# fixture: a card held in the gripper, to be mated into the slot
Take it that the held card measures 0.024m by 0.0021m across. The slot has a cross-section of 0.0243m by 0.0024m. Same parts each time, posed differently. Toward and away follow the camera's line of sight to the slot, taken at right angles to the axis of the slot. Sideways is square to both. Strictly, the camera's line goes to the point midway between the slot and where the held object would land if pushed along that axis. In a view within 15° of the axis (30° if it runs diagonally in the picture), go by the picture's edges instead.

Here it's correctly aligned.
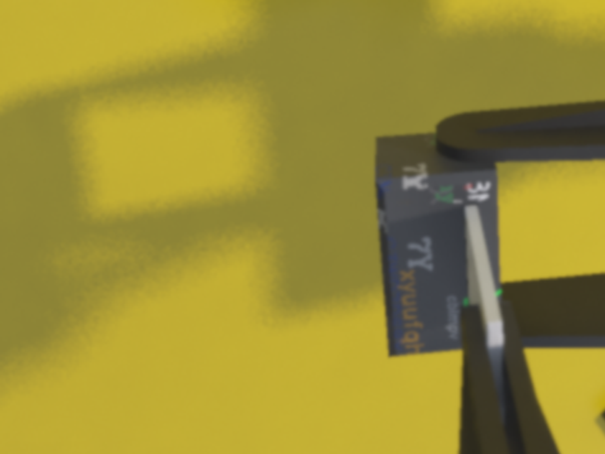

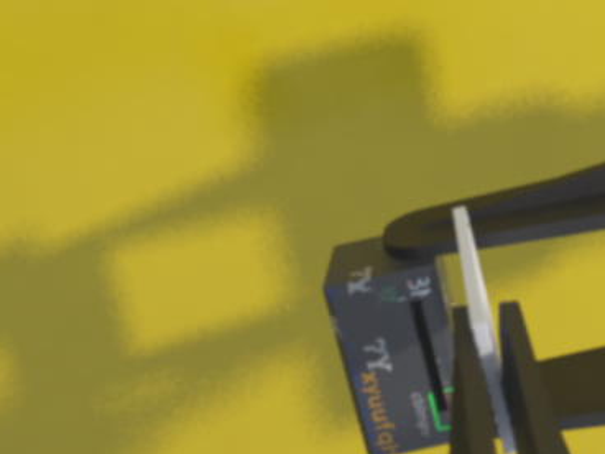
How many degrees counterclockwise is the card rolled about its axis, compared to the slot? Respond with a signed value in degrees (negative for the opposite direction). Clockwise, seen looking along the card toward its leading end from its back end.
0
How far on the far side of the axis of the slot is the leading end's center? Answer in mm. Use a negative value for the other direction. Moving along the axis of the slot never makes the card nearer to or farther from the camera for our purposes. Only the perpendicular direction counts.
-20.9
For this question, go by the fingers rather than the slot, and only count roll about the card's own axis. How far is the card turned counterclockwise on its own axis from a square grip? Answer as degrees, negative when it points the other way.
10
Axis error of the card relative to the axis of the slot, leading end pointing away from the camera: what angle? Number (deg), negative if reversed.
-7
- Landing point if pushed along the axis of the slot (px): (471, 254)

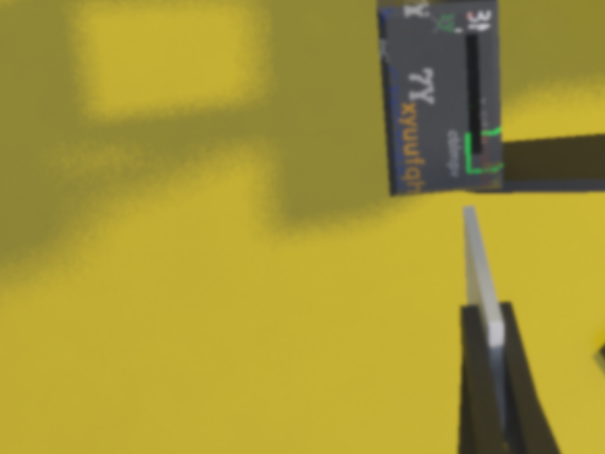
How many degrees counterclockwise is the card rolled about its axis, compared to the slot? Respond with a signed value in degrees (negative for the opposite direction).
0
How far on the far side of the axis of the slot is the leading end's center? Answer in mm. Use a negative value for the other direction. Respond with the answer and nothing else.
28.6
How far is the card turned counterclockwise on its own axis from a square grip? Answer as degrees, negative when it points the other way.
0
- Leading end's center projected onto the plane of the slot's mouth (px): (465, 234)

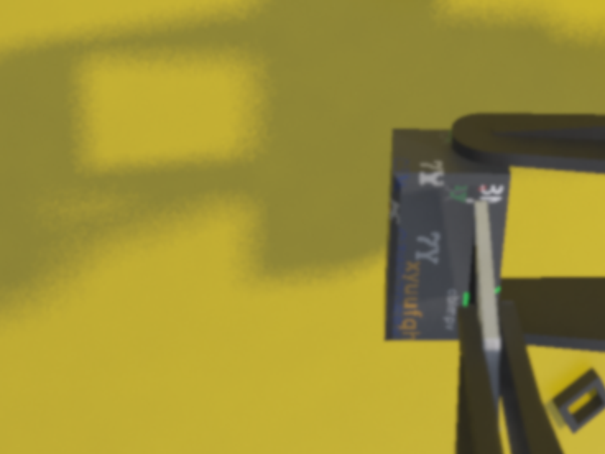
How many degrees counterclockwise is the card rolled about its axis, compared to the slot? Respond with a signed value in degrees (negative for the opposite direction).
6
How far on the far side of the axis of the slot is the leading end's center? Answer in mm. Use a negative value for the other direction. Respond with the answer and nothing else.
-4.6
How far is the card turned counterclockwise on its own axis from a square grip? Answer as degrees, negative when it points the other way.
0
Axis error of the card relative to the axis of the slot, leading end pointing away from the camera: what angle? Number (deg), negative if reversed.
-3
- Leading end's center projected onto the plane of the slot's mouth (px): (479, 238)

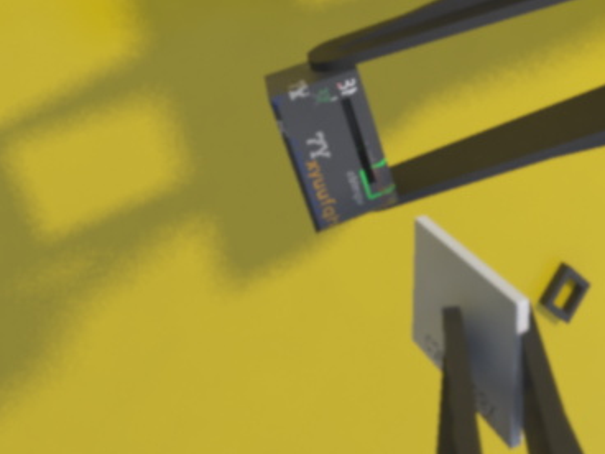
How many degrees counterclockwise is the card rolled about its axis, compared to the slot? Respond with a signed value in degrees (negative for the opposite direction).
-18
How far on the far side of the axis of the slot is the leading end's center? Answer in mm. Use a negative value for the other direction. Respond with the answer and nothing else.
3.4
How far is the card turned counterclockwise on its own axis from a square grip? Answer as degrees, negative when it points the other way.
-5
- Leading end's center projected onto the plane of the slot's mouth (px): (363, 153)

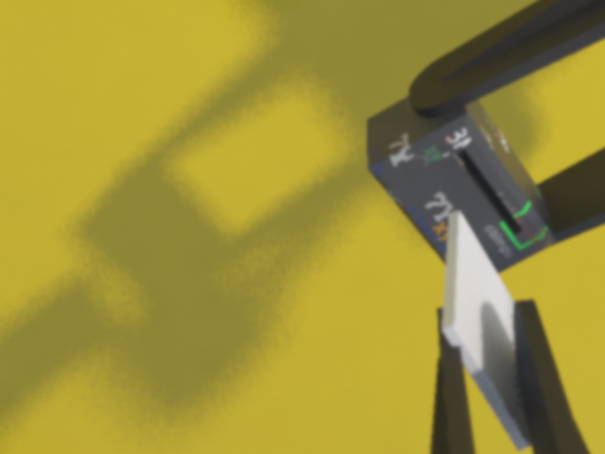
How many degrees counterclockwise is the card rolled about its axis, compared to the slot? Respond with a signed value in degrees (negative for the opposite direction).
-2
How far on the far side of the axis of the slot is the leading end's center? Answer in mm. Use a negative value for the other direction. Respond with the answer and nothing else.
5.6
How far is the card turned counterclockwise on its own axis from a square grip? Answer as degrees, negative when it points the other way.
26
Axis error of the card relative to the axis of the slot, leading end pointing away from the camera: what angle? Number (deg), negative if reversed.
11
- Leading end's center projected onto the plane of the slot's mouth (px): (475, 219)

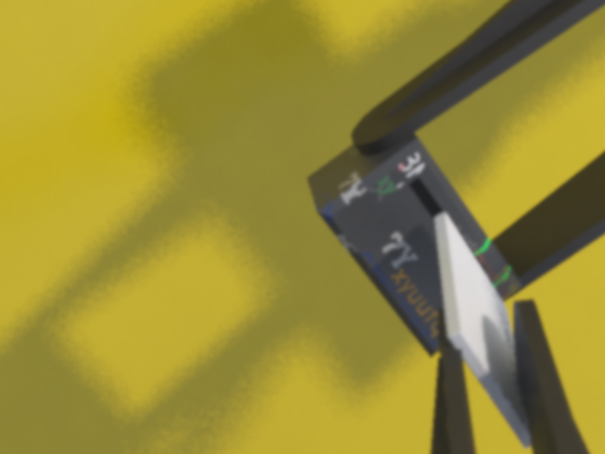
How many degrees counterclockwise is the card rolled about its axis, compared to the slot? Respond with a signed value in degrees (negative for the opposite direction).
-3
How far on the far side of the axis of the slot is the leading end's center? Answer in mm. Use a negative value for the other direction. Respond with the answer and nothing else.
6.9
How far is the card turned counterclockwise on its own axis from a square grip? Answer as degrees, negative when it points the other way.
27
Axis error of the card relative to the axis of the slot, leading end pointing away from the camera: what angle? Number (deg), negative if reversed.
0
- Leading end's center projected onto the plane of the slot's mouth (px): (466, 255)

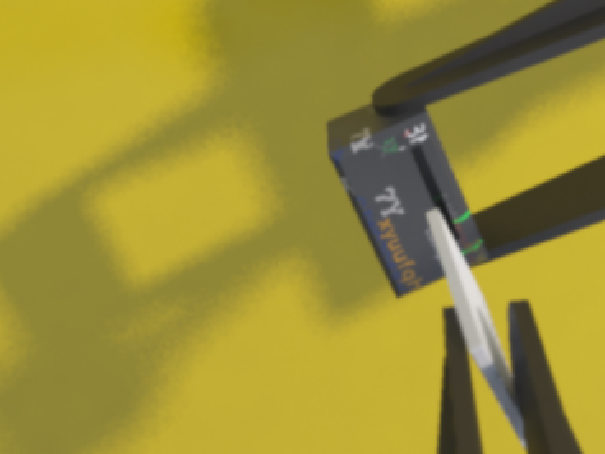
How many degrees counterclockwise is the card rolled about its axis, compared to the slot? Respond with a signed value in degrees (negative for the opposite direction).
3
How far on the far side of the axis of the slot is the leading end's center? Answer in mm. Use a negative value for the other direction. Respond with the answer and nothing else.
0.1
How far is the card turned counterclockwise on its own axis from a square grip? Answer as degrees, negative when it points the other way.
20
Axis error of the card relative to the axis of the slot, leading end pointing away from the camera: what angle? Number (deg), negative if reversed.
-9
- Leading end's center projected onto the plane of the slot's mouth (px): (435, 195)
